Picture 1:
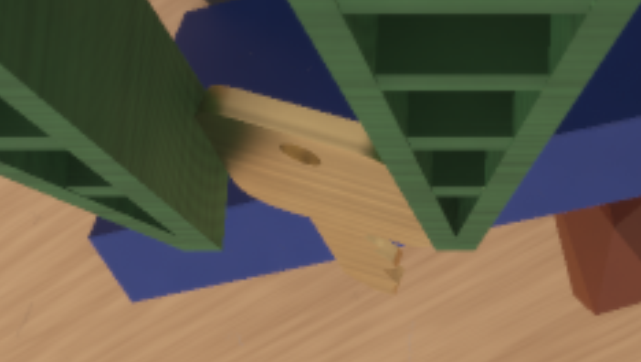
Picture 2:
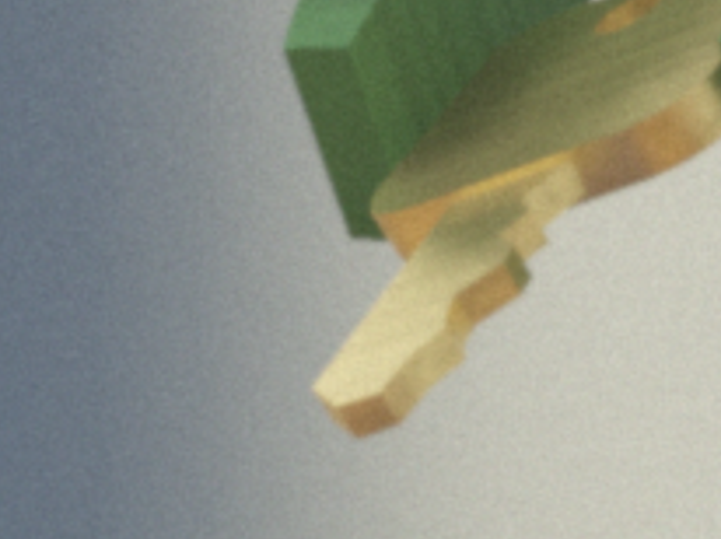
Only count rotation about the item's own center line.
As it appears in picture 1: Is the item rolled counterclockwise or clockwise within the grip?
clockwise
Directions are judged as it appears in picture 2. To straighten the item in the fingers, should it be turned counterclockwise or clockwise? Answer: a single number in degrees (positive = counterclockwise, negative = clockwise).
-18
